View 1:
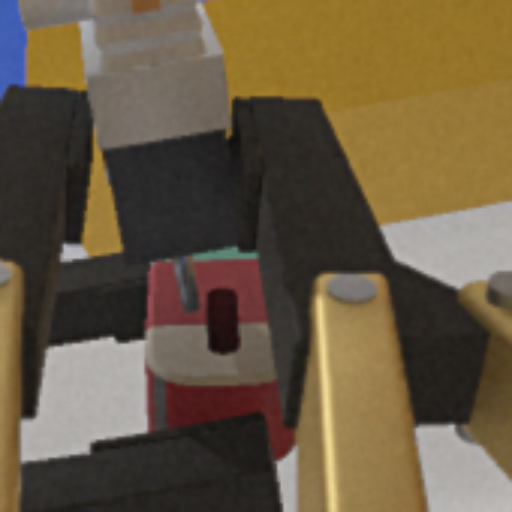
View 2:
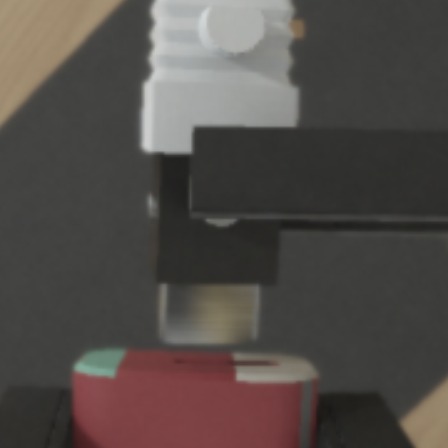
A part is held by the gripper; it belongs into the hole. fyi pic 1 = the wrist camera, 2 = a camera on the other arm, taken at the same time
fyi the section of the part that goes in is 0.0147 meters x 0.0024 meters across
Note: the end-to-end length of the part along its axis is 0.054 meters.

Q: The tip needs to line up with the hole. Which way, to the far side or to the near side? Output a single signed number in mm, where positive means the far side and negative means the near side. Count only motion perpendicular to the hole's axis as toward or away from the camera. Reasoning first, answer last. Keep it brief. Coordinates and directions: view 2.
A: View 2: tip at [207, 341], hole at [226, 362]
View 1: tip at [186, 285], hole at [222, 319]
Let g be the gap along the axis, d the offset away from view 2's camera, and s the offset to the right in view 2
s ≈ -2.9 mm
In view 2 it looks 3.1 mm out along the axis: 0.99 g + 0.16 d = 3.1
In view 1 it looks -5.1 mm across the axis (right is positive): 1.0 d + 0.01 s = -5.1
Solving: g = 4.0 mm, d = -5.1 mm
Final answer: 5.1
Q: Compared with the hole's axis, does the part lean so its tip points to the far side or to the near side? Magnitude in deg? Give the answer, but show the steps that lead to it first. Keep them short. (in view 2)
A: If it were straight, the part would be seen about 82° from end-on
It's seen about 75° from end-on
Its back end leans 82 - 75 = 7° to the near side, so its tip points to the far side
Final answer: 7° to the far side
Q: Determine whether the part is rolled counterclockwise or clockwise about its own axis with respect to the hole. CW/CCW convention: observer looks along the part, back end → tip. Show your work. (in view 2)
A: Across its tip, its midline runs from [161, 340] to [252, 341]
Matched to the hole, that would run from [161, 339] to [253, 343]
So it's rolled about 7° counterclockwise
Final answer: Counterclockwise
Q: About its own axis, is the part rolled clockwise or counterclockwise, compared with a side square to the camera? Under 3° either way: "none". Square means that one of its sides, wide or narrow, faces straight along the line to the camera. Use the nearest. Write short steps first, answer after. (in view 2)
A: Across its tip, its midline runs from [161, 340] to [252, 341]
Square to the camera, that would run from [161, 339] to [253, 343]
So it's rolled about 8° counterclockwise
Final answer: Counterclockwise
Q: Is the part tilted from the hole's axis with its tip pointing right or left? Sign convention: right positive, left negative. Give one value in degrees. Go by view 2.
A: -1
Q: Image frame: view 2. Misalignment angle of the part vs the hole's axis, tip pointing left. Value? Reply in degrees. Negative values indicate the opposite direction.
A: 1
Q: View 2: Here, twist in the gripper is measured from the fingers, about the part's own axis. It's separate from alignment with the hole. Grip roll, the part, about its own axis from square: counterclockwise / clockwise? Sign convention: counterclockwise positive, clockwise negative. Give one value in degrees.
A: 6
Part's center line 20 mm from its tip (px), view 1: [166, 161]
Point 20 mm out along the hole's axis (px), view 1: [222, 195]
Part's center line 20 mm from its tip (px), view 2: [213, 207]
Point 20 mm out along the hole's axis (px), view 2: [230, 233]
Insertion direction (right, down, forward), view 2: [-0.03, 1.00, -0.04]
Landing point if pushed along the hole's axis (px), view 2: [206, 367]
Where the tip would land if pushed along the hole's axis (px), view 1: [186, 308]
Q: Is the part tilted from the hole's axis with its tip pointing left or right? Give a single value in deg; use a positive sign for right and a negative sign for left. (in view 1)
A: 6
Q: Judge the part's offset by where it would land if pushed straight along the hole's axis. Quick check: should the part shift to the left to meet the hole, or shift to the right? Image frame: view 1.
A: It should shift to the right.
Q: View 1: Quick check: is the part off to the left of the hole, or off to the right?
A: It's off to the left.
